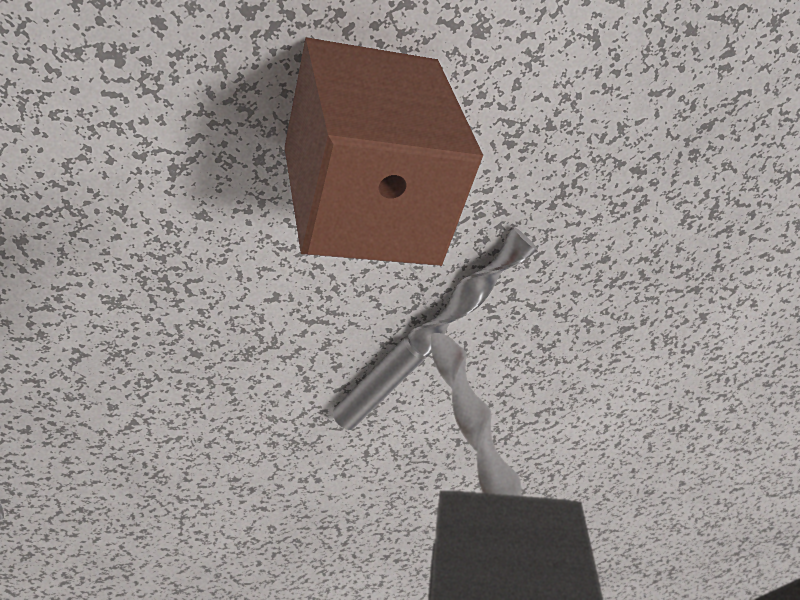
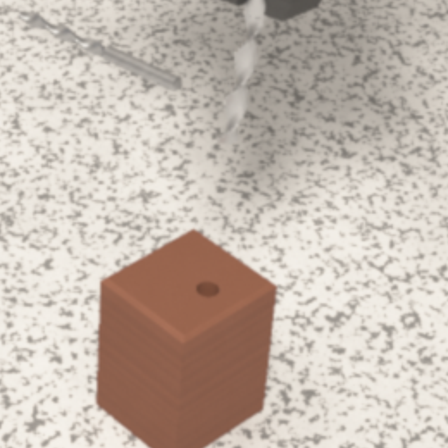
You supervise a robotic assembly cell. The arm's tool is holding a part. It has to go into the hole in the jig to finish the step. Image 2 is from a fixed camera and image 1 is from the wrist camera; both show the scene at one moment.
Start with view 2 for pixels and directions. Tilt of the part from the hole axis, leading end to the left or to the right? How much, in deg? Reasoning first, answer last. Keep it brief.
Leading end at (227,140)
30 mm back along its center line: (253,19)
If it were straight, that would be at (238,11)
The difference has a component of 16.0 px to the right
At about 5.36 px/mm, that's 16.0 / 5.36 = 3.0 mm
Its back end leans asin(3.0 / 30) = 6° that way, so its leading end points to the left
So: Left, 6°
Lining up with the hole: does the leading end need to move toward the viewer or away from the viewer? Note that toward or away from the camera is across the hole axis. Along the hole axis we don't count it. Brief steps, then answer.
View 2: leading end at (227,140), hole at (207,289)
View 1: leading end at (443,341), hole at (392,186)
Let g be the gap along the axis, d the offset away from view 2's camera, and s the offset to the right in view 2
s ≈ 1.5 mm
In view 2 it looks 29.5 mm out along the axis: 0.76 g + 0.65 d = 29.5
In view 1 it looks 0.4 mm across the axis (right is positive): -0.97 d - 0.23 s = 0.4
Solving: g = 39.5 mm, d = -0.8 mm
So: Away
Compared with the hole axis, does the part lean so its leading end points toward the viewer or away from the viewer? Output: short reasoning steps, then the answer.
Leading end at (227,140)
30 mm back along its center line: (253,19)
If it were straight, that would be at (238,11)
The difference has a component of 6.2 px toward the viewer
At about 2.8 px/mm, that's 6.2 / 2.8 = 2.2 mm
Its back end leans asin(2.2 / 30) = 4° that way, so its leading end points away from the viewer
So: Away
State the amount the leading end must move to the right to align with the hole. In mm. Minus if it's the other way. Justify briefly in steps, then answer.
Leading end at (227,140), hole at (207,289)
Gap along the axis ≈ 39.5 mm
Pushed straight in, it lands at (214,292)
Its miss has a component of 7.2 px to the right
Scale that way ≈ 4.77 px/mm
Offset = 7.2 / 4.77 = 1.5 mm
So: -1.5
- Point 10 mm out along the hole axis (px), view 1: (403,221)
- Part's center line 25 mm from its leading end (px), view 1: (497,476)
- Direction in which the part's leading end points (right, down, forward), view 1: [-0.20, -0.58, 0.79]
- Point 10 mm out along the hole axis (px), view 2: (210,252)
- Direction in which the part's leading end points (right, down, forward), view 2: [-0.10, 0.77, 0.63]
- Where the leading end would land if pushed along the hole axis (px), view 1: (392,178)
